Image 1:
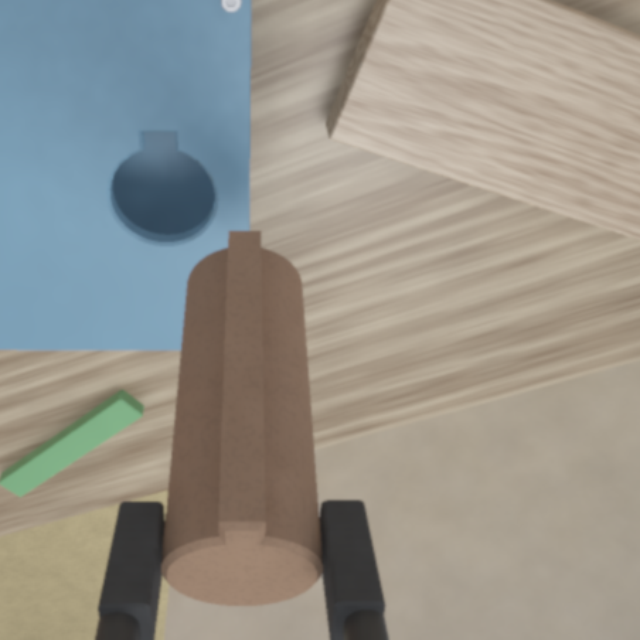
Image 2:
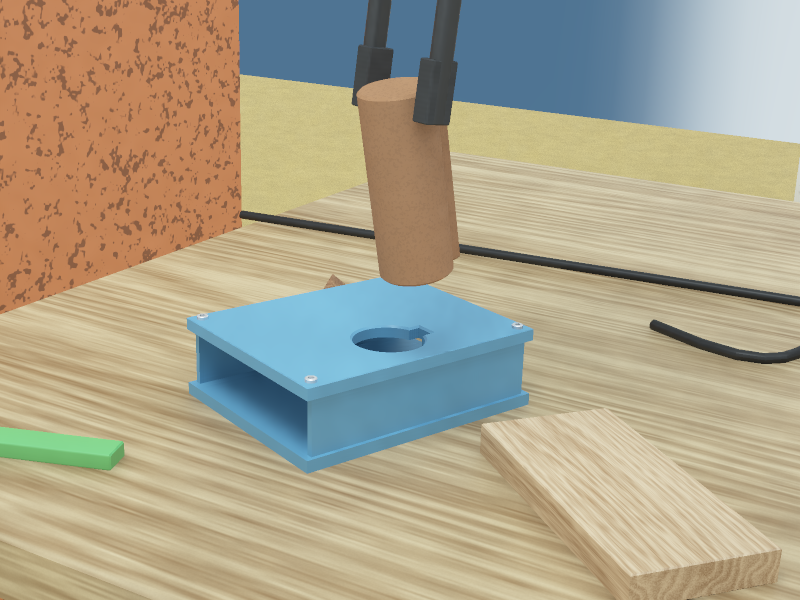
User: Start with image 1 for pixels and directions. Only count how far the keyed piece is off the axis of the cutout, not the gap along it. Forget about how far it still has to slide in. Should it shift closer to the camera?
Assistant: Yes

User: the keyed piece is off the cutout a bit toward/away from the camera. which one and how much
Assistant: away, 2.8 mm

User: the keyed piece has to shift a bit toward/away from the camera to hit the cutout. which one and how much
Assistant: toward, 2.8 mm

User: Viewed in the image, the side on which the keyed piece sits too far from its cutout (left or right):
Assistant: Right

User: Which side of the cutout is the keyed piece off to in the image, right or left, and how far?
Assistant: Right, 26.9 mm

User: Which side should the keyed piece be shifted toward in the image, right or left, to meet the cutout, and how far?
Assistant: Left, 26.9 mm

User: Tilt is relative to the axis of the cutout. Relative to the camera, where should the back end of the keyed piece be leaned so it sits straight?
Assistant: Toward the camera
